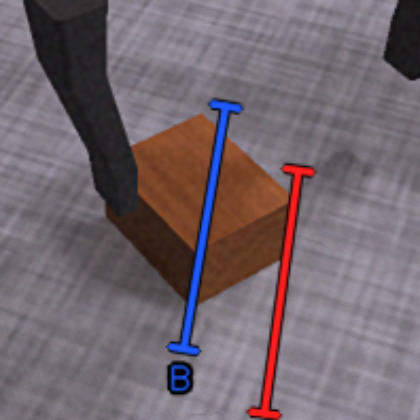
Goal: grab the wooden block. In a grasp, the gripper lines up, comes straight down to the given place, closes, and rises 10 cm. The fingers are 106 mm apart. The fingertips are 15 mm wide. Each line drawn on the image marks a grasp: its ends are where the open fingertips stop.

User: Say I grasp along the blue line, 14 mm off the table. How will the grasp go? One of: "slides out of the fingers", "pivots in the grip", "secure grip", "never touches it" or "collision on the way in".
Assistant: secure grip
